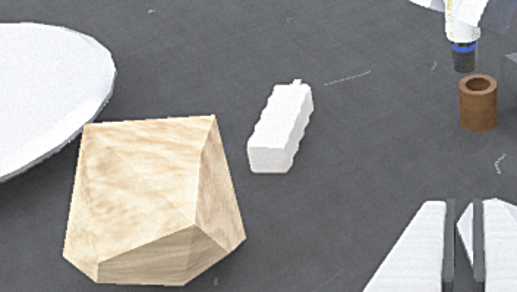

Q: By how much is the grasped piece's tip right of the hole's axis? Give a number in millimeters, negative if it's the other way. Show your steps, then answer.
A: Tip at (464, 67), hole at (477, 84)
Gap along the axis ≈ 6.0 mm
Pushed straight in, it lands at (465, 81)
Its miss has a component of 12.4 px left
Scale that way ≈ 2.84 px/mm
Offset = 12.4 / 2.84 = 4.4 mm
Final answer: -4.4
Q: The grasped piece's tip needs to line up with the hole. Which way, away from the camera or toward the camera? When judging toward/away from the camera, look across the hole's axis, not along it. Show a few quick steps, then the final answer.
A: Tip at (464, 67), hole at (477, 84)
Gap along the axis ≈ 6.0 mm
Pushed straight in, it lands at (465, 81)
Its miss has a component of 2.9 px away from the camera
Scale that way ≈ 1.54 px/mm
Offset = 2.9 / 1.54 = 1.9 mm
Final answer: toward
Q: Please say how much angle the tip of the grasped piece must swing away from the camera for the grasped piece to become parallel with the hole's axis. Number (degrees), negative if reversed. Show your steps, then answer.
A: Tip at (464, 67)
10 mm back along its center line: (463, 42)
If it were straight, that would be at (463, 42)
The difference has a component of 0.0 px away from the camera
At about 1.45 px/mm, that's 0.0 / 1.45 = 0.0 mm
Its top leans asin(0.0 / 10) = 0° that way
Final answer: 0
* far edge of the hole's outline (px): (477, 77)
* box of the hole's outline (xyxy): [465, 77, 490, 91]
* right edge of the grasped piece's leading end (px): (475, 67)
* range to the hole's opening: 28.8 cm
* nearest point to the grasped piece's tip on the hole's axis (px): (477, 69)
